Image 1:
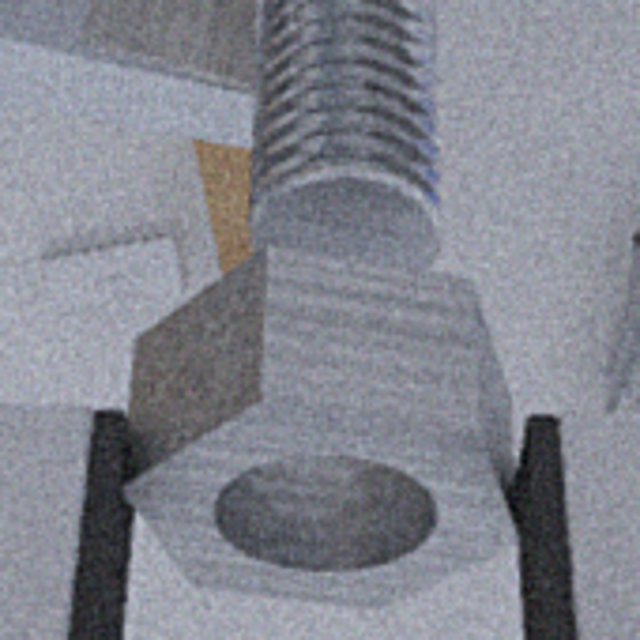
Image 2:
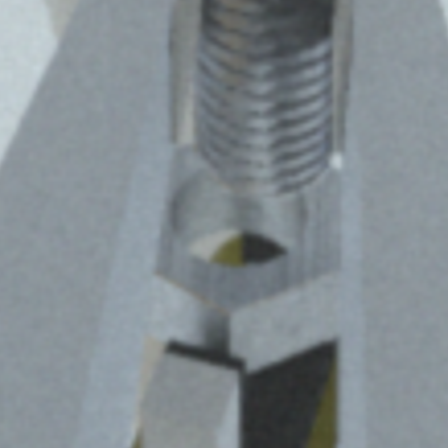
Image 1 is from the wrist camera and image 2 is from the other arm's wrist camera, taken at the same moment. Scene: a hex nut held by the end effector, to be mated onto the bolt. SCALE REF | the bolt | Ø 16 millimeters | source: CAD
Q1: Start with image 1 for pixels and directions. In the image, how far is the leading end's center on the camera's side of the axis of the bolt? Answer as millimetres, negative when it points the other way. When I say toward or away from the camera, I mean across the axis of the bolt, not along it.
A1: -2
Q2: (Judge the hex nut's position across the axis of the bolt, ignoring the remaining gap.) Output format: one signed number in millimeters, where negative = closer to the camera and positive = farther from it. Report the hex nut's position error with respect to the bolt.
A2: 2
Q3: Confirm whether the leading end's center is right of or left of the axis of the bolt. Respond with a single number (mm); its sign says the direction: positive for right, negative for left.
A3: -1
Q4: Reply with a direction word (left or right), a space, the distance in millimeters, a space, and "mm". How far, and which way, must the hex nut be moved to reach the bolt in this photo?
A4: right 1 mm
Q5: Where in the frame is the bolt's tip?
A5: (345, 242)
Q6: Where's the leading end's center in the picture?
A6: (327, 365)
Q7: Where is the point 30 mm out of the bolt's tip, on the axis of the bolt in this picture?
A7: (343, 574)
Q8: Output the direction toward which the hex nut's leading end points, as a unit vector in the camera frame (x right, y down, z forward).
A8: [0.00, -0.84, 0.54]
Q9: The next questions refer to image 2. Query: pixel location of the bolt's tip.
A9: (263, 150)
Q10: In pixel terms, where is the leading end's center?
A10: (238, 212)
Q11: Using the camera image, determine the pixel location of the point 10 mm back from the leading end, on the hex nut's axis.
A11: (237, 263)
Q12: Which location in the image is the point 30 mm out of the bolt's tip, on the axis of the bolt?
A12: (257, 305)
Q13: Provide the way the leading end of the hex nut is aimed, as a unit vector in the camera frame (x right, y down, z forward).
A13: [0.04, -0.78, -0.62]
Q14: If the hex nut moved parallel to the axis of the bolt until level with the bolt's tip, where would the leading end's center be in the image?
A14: (239, 153)
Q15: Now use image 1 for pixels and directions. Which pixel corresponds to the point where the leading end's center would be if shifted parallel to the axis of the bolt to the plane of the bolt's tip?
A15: (329, 262)
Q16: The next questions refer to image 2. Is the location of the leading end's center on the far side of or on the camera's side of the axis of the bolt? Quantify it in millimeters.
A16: 1 mm to the camera's side
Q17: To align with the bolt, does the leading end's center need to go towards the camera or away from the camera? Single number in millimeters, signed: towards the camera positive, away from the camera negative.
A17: -1
